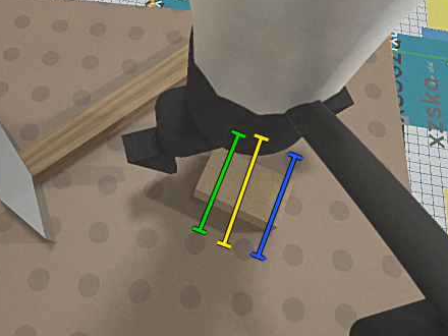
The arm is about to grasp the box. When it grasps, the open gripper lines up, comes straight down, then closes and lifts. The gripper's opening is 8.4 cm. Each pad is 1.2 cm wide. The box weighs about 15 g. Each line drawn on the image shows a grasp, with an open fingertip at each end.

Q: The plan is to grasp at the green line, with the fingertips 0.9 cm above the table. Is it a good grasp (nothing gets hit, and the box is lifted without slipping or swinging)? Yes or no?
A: Yes
